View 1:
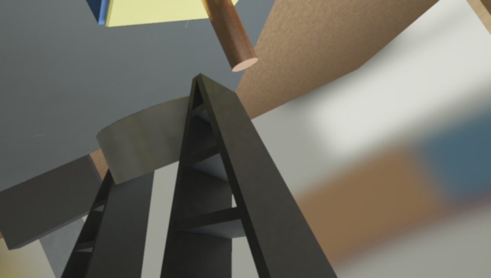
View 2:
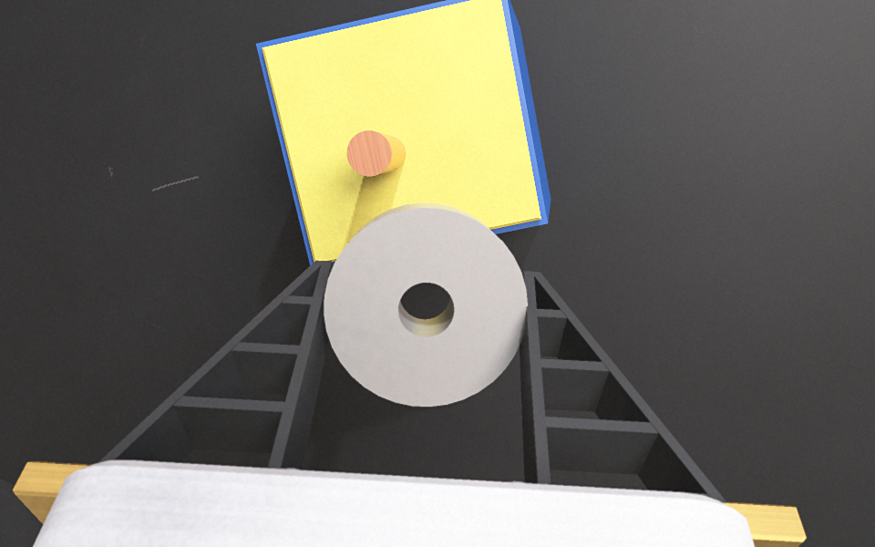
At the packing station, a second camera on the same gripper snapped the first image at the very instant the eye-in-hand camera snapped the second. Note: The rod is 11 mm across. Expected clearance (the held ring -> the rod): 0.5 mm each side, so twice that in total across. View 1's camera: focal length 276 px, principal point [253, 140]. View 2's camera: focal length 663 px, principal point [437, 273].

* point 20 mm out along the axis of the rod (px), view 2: [356, 153]
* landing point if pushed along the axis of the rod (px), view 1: [155, 92]
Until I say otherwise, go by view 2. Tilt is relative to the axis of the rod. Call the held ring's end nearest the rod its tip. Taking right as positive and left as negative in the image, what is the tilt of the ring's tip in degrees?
-4°
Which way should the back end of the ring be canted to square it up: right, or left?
It should be canted left.
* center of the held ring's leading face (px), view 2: [424, 294]
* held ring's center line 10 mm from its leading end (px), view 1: [177, 141]
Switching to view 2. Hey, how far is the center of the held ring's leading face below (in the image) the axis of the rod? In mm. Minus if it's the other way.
33.1
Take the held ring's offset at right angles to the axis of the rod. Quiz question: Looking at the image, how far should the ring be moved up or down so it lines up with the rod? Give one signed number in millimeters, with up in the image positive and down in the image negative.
+33.1 mm
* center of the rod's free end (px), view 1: [245, 64]
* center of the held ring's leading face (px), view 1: [165, 114]
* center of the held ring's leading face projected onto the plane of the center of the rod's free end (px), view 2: [426, 288]
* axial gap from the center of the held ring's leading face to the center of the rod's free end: 8.1 mm
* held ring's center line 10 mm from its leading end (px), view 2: [425, 304]
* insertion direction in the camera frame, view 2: [0.03, -0.18, 0.98]
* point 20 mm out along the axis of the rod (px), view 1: [265, 111]
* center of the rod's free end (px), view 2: [369, 153]
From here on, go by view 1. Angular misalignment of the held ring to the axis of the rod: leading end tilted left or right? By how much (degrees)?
3 degrees right
